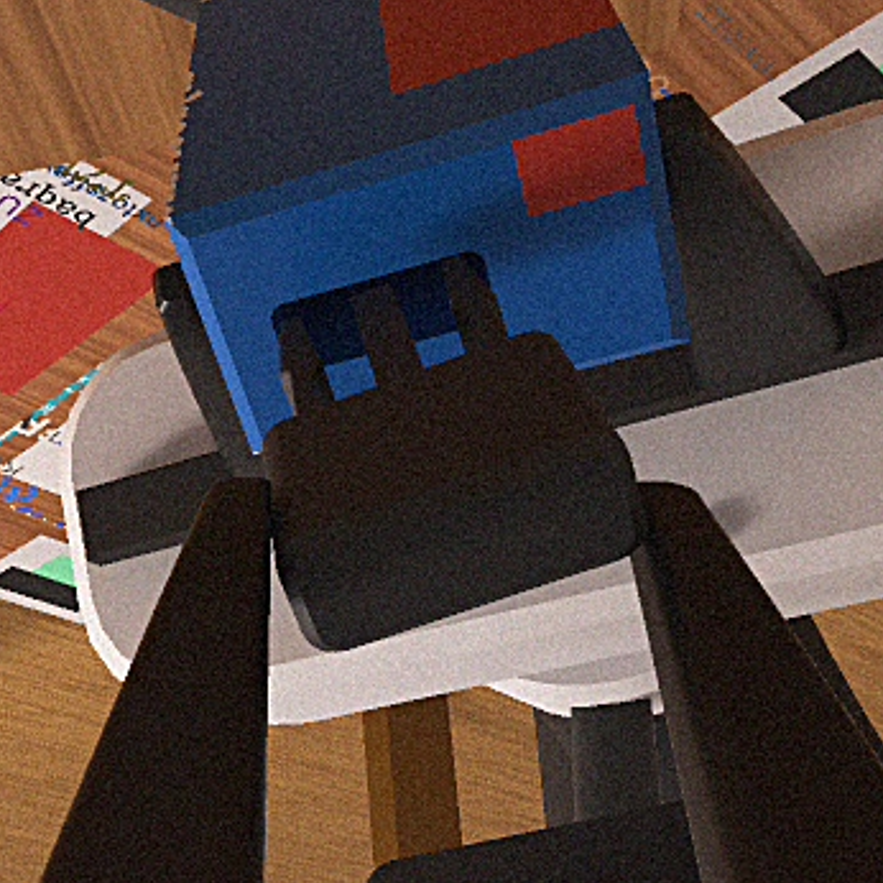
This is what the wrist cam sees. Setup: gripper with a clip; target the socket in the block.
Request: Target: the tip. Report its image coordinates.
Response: (379, 319)
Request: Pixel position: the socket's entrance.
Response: (382, 313)
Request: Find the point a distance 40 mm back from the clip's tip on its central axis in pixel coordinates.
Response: (457, 538)
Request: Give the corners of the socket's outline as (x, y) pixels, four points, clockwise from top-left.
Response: (266, 308), (481, 247), (499, 319), (290, 376)
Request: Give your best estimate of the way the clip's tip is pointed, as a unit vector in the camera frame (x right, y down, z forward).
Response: [0.00, -0.49, 0.87]
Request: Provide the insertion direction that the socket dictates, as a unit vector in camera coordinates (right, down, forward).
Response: [0.06, -0.62, 0.78]
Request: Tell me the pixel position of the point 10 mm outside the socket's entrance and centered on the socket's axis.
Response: (388, 371)
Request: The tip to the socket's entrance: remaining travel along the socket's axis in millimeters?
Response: 4.2 mm
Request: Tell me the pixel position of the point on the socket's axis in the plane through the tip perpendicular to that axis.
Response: (384, 337)
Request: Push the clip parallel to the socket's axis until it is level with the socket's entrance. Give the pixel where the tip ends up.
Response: (377, 296)
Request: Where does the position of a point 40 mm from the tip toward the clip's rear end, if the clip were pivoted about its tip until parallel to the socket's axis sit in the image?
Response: (408, 621)
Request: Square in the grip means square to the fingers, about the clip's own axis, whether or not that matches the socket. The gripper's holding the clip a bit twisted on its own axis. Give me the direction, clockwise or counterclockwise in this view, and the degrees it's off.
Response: Counterclockwise, 21°
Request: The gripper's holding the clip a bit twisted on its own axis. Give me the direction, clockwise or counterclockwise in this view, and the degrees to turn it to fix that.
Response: Clockwise, 21°
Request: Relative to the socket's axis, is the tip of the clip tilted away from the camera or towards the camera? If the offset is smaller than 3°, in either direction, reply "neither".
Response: Away
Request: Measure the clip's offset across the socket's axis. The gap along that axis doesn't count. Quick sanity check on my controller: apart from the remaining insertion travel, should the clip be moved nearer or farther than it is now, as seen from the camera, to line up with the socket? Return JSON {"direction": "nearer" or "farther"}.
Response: {"direction": "farther"}
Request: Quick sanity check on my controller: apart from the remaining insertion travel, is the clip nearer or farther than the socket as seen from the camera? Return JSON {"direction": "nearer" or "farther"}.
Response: {"direction": "nearer"}
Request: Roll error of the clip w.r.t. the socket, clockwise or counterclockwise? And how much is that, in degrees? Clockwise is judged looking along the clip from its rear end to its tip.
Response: Counterclockwise, 3°
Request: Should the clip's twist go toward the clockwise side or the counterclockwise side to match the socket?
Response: clockwise
